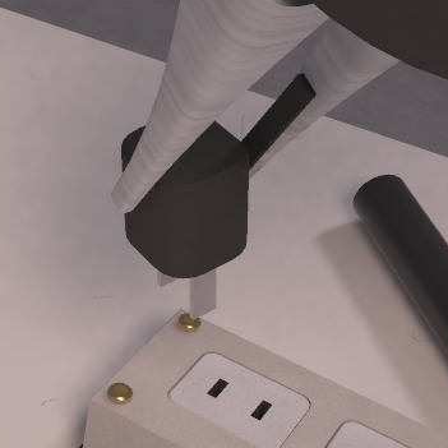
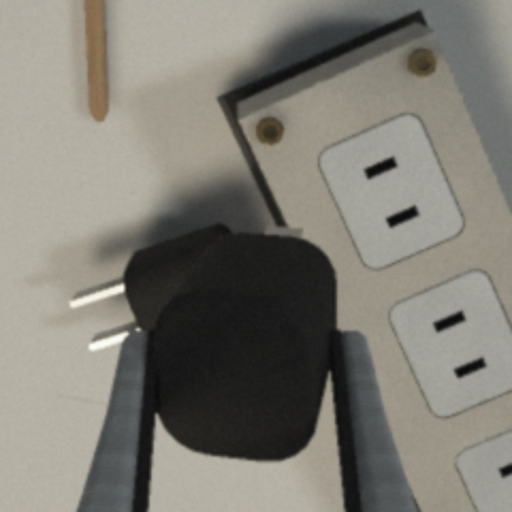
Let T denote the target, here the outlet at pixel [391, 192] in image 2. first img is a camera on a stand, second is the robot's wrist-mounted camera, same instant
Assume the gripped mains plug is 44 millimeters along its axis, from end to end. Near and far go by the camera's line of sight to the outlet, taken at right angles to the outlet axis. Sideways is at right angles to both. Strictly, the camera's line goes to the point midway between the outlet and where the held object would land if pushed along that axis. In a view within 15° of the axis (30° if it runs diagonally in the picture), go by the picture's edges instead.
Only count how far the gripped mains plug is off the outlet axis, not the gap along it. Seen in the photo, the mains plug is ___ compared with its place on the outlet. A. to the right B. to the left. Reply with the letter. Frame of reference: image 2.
B

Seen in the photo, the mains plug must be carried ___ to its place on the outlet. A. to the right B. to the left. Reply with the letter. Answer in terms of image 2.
A

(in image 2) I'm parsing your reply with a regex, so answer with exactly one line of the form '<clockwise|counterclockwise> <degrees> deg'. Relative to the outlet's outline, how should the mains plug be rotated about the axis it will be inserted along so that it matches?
counterclockwise 25 deg

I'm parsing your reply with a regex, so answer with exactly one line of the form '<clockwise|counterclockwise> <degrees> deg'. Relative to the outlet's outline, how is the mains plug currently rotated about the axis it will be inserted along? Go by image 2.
clockwise 25 deg

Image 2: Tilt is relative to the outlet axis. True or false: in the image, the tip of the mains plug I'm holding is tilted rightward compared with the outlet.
True

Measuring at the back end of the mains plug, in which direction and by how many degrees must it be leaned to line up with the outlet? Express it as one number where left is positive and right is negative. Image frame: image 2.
-12°
